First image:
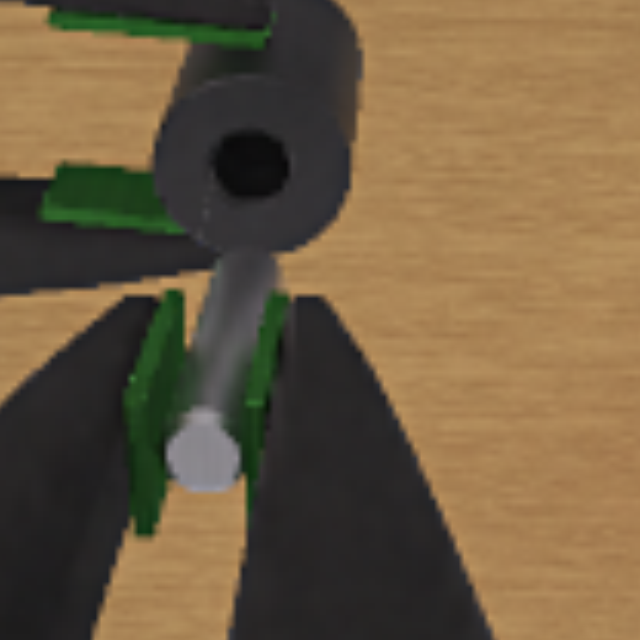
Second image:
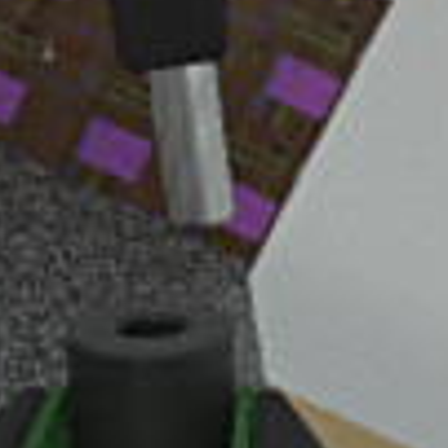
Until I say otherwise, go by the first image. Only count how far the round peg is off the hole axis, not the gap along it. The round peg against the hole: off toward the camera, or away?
away

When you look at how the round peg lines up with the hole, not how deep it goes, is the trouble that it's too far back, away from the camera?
Yes

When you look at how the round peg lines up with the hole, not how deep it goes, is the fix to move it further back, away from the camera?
No

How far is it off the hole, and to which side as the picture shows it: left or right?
2.0 mm to the right

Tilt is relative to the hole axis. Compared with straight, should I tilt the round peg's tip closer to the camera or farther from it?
Closer to the camera.

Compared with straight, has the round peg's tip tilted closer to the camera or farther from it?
Farther from the camera.
